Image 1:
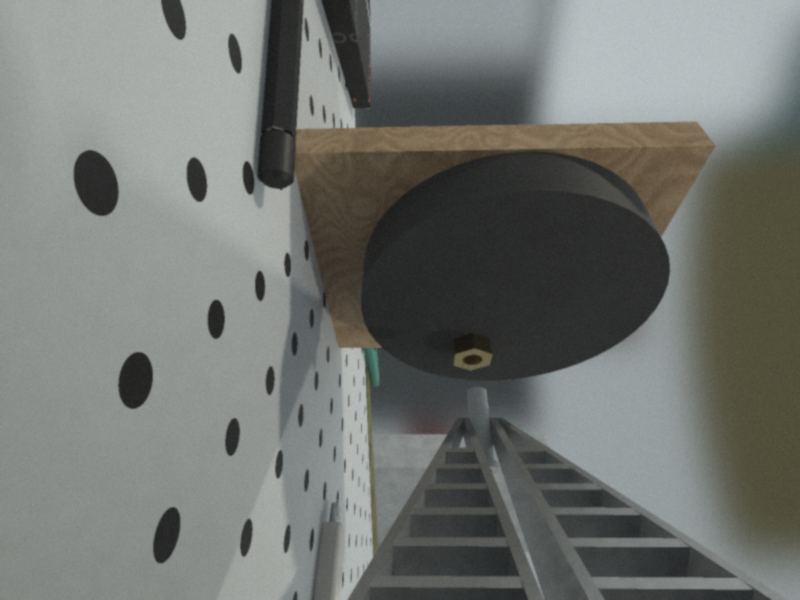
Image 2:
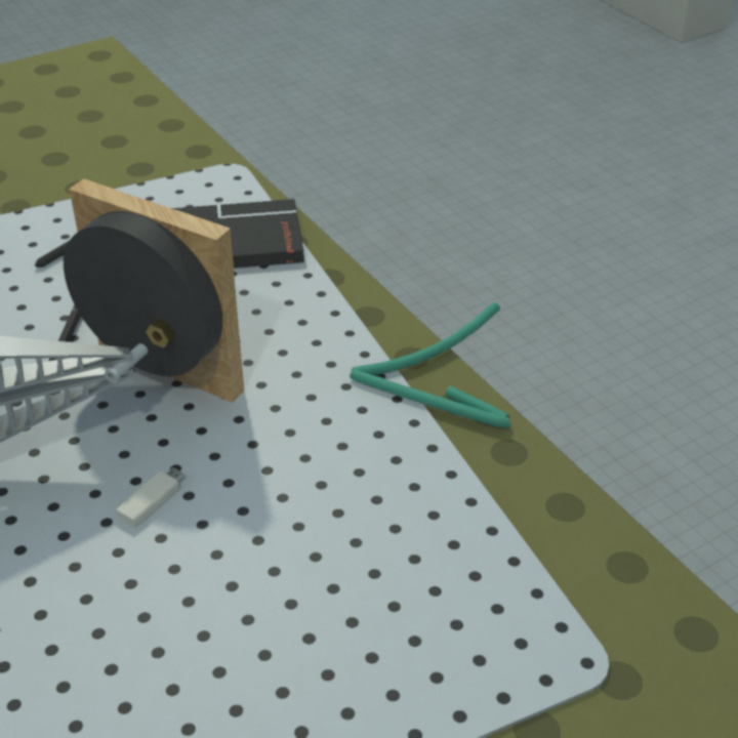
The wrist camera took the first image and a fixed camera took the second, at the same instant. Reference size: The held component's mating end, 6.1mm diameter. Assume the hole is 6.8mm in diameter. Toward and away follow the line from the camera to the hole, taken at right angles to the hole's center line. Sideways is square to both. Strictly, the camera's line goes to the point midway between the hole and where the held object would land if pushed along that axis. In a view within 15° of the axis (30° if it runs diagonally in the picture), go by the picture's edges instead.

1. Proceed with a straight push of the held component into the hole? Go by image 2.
Yes. It's lined up and straight, so slide it straight in.
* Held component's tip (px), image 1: (476, 391)
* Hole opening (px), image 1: (472, 359)
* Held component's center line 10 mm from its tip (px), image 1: (479, 421)
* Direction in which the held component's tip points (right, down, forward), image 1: [0.01, -0.78, 0.63]
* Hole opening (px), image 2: (157, 336)
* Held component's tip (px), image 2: (142, 348)
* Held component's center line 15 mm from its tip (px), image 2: (123, 365)
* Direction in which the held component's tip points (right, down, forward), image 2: [0.50, -0.56, 0.66]
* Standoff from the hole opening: 0.0117 m
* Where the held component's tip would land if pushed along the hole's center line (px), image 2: (157, 336)
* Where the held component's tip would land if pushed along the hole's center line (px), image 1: (473, 359)
